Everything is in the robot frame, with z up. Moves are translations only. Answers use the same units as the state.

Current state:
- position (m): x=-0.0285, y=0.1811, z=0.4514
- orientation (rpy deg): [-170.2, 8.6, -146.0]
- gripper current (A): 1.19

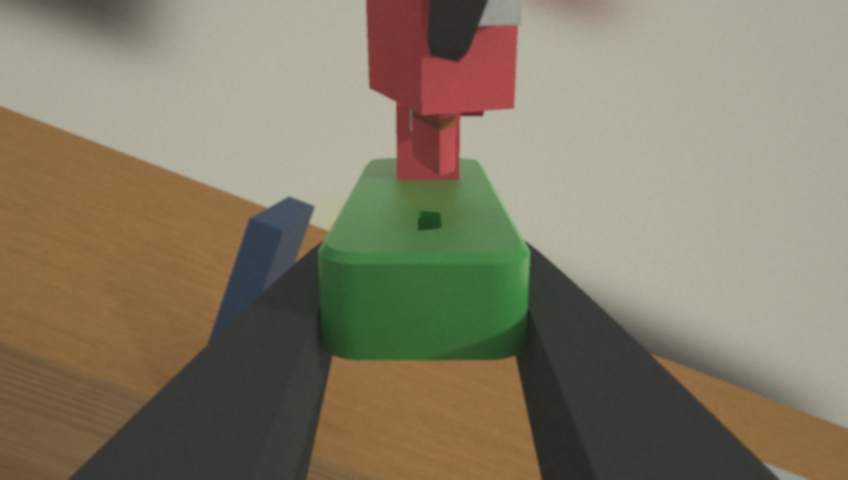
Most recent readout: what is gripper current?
1.19 A
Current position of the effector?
x=-0.0285, y=0.1811, z=0.4514
